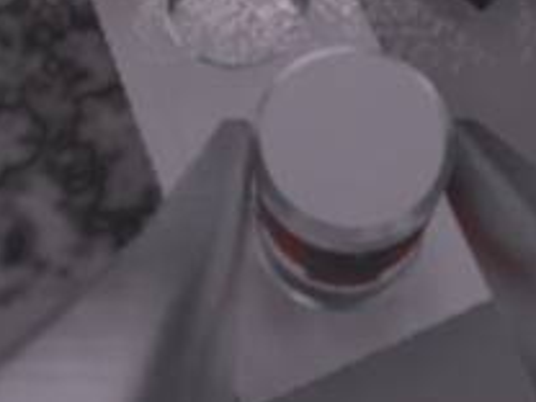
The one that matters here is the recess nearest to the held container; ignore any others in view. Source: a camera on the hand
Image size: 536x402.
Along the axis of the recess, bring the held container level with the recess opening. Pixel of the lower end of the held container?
(337, 224)
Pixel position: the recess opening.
(337, 219)
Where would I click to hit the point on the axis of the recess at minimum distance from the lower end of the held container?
(341, 204)
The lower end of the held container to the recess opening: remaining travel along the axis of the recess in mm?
Hard to tell when looking along the axis: roughly 2 to 25 mm. A side view would settle it.
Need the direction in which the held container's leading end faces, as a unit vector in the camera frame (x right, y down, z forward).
[0.02, 0.48, 0.88]
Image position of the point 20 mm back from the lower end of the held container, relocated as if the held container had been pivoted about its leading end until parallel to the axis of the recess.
(347, 188)
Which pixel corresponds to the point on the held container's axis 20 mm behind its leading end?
(345, 183)
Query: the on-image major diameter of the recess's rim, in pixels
164
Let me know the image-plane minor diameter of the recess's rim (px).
158
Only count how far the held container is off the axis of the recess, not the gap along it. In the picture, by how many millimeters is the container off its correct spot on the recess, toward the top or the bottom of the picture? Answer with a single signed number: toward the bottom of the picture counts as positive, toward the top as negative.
+1.1 mm
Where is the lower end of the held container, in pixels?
(341, 209)
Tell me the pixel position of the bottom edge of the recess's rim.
(339, 304)
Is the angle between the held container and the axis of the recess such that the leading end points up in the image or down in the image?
down
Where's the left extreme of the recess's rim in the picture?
(257, 219)
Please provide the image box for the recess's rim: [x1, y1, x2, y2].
[257, 141, 417, 304]
